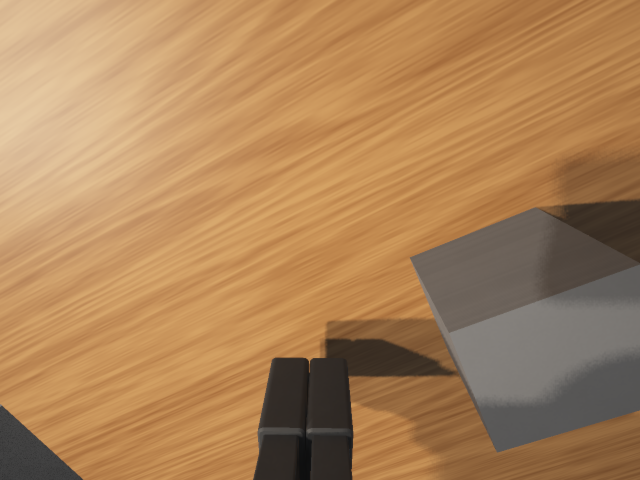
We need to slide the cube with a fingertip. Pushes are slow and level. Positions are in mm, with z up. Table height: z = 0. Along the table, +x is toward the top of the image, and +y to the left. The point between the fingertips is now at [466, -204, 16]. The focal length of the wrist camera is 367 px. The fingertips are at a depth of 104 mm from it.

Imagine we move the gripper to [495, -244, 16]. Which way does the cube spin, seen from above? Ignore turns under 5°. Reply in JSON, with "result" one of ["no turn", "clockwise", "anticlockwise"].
{"result": "clockwise"}

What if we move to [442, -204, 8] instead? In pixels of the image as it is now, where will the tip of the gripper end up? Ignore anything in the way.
[311, 424]

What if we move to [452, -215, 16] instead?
[347, 423]

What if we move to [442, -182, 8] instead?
[243, 424]
